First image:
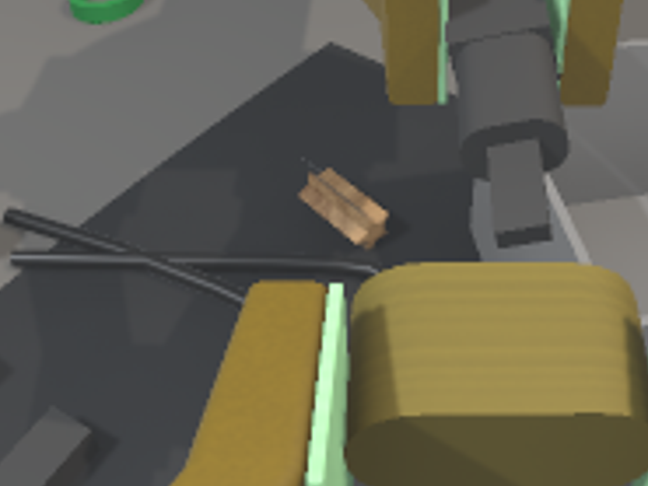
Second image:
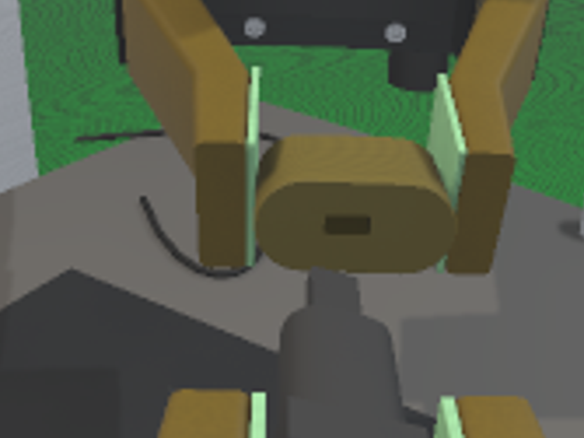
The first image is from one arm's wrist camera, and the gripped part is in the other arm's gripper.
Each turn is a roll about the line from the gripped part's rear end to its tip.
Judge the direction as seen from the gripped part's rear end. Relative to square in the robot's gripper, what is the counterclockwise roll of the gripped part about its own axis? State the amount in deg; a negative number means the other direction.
-14.3
